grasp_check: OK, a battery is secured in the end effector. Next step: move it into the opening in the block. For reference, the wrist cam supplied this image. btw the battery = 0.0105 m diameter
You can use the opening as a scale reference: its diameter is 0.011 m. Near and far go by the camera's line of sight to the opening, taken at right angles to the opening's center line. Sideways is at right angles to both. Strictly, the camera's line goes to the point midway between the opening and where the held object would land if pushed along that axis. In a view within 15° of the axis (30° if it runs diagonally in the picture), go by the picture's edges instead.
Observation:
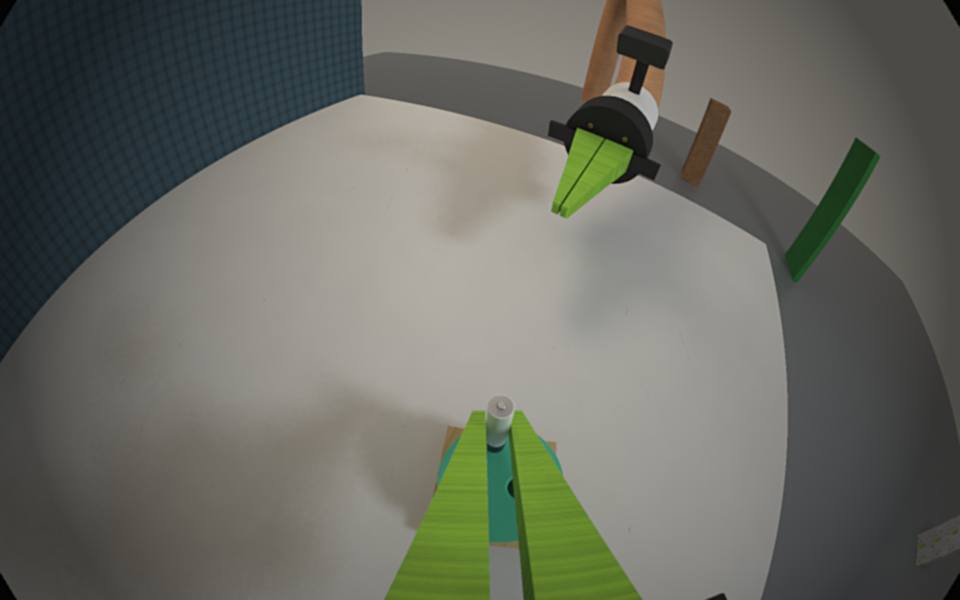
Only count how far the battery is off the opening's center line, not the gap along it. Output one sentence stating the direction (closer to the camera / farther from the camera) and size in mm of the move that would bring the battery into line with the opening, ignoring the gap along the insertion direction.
Move it 12 mm closer to the camera.

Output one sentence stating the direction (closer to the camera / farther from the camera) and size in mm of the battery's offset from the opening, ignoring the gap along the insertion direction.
The battery is 12 mm farther from the camera.

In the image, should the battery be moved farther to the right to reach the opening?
Yes

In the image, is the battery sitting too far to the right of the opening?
No

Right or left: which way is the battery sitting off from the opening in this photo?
left

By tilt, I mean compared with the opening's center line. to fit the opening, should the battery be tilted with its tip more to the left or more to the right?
left

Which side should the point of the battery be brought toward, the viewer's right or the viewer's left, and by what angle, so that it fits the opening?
The viewer's left, 5°

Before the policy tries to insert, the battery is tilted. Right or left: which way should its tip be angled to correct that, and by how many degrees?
Left, 5 degrees
